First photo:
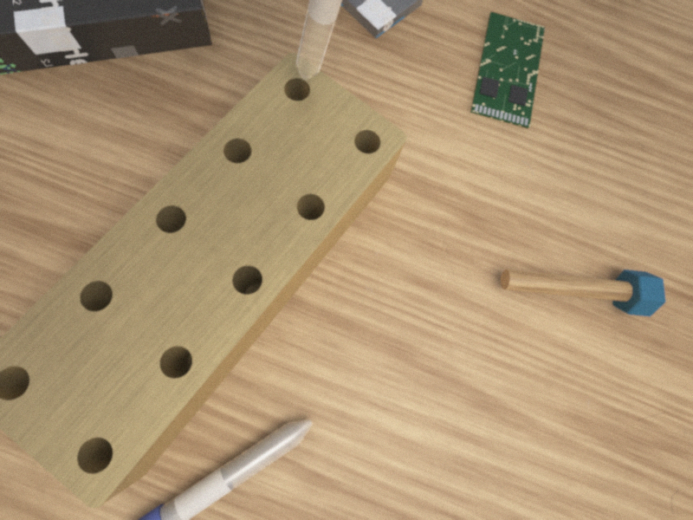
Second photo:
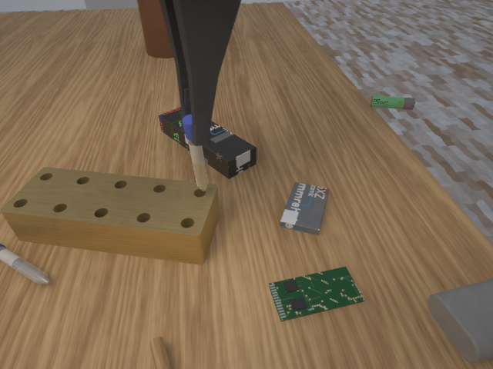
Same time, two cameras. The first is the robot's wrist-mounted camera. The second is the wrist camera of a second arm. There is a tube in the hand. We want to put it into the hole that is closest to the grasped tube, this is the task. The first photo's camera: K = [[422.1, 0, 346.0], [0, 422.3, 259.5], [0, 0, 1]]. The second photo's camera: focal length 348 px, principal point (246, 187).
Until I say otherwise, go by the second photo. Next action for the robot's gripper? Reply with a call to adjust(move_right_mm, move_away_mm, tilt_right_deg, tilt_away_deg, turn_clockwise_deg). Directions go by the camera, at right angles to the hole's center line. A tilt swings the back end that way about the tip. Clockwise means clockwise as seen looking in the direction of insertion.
adjust(-3.3, 1.8, 3, 10, 0)
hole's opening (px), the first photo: (297, 89)
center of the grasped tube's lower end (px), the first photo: (304, 77)
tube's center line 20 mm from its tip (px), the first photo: (314, 42)
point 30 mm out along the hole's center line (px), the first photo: (295, 25)
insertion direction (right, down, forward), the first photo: [-0.09, 0.24, 0.97]
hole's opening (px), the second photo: (199, 192)
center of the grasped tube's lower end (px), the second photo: (203, 190)
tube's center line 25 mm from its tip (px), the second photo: (199, 168)
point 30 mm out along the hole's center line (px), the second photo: (195, 161)
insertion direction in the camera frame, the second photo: [0.01, 0.76, 0.64]
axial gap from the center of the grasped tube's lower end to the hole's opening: 3.6 mm
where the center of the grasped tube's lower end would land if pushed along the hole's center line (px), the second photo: (204, 193)
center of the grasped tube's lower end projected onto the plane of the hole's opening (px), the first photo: (304, 83)

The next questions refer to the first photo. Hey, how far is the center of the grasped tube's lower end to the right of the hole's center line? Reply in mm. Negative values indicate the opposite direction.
2.9
